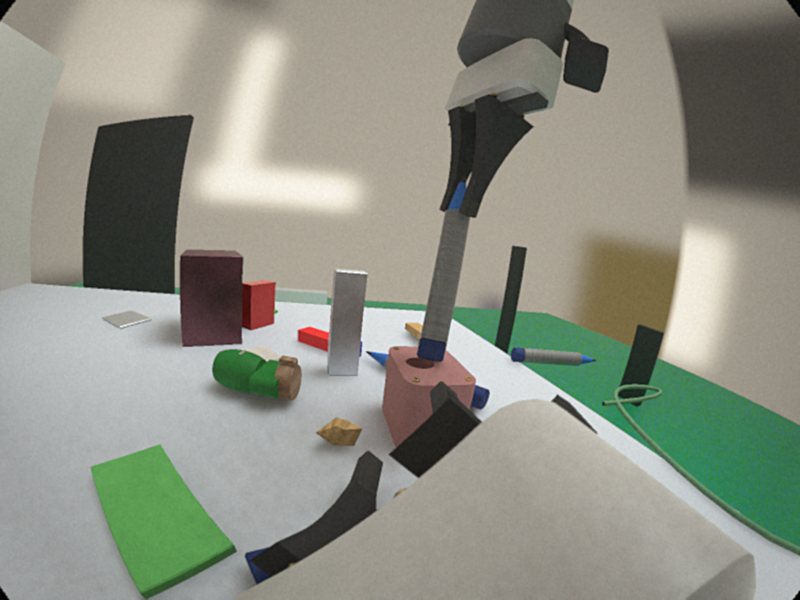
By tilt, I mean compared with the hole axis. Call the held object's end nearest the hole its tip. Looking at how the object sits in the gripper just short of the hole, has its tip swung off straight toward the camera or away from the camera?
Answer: Its tip has swung 15.2° toward the camera.
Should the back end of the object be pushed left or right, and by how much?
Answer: Left, 3.0°
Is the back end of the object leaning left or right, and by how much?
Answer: Right, 3.0°
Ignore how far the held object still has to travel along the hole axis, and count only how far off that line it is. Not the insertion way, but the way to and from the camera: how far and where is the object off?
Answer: 3 mm too far from the camera
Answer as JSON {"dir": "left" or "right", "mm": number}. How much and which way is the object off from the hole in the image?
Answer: {"dir": "right", "mm": 5}
